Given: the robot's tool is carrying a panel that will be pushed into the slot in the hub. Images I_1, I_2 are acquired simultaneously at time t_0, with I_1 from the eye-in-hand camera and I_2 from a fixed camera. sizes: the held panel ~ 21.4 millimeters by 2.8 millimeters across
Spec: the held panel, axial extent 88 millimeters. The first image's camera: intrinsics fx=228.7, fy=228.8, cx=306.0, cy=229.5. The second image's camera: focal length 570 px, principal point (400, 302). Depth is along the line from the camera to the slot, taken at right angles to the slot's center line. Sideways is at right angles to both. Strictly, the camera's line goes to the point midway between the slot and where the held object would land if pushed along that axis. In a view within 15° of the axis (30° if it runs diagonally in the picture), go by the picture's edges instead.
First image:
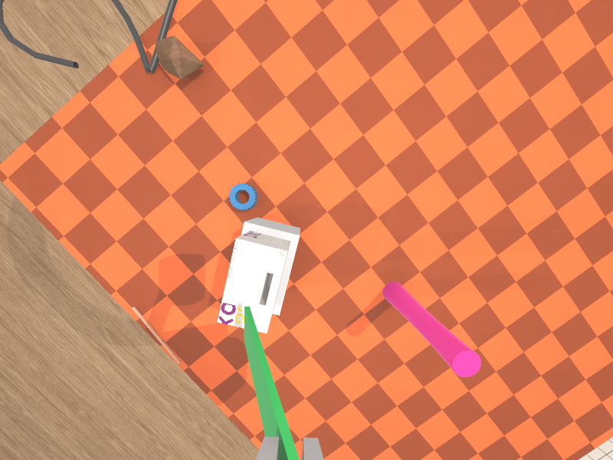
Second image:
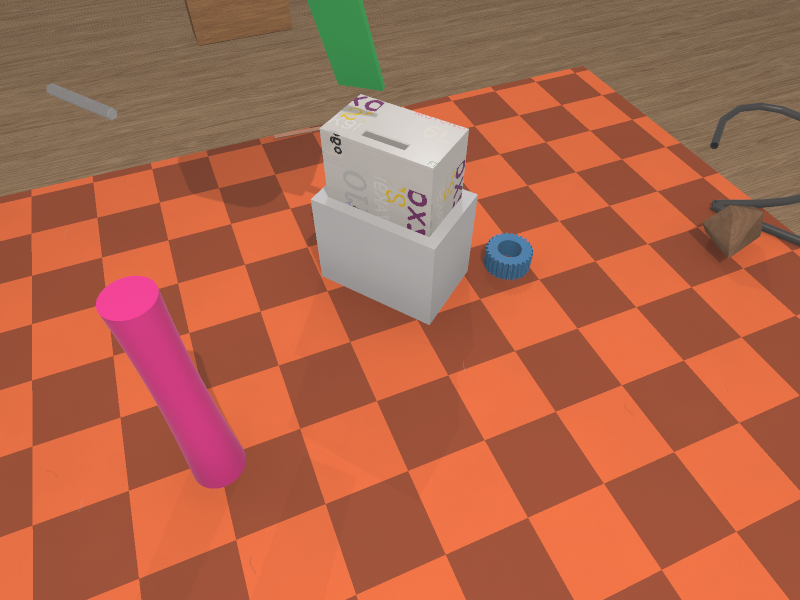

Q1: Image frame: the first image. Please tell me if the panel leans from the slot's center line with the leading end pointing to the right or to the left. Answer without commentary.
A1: Left
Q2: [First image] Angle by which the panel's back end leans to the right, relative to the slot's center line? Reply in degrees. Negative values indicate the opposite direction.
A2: 21
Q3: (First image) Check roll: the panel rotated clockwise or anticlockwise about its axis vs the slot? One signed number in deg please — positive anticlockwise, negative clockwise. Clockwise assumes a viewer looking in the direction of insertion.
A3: 11
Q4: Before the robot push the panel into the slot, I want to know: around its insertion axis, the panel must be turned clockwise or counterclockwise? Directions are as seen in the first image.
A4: Clockwise
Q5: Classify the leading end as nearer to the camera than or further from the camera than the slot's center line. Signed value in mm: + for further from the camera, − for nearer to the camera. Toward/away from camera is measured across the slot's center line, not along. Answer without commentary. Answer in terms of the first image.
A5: 16
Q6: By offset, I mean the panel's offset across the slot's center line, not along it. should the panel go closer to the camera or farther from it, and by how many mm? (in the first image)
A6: closer to the camera, 16 mm
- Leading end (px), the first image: (246, 322)
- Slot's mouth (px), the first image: (266, 289)
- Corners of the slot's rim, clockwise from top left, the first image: (267, 272), (273, 274), (265, 305), (259, 304)
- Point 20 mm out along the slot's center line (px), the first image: (260, 302)
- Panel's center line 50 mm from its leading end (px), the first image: (264, 390)
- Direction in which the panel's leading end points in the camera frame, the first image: [-0.38, -0.17, 0.91]
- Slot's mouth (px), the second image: (384, 139)
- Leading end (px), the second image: (361, 85)
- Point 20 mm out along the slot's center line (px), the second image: (383, 99)
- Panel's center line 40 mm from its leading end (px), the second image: (338, 11)
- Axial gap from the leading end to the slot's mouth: 19 mm
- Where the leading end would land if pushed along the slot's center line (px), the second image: (363, 124)
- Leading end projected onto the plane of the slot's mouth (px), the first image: (253, 308)
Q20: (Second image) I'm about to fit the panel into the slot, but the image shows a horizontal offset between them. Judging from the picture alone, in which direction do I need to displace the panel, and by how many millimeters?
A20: Right, 10 mm.
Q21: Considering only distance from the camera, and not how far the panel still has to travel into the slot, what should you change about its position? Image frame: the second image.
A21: Move it closer to the camera
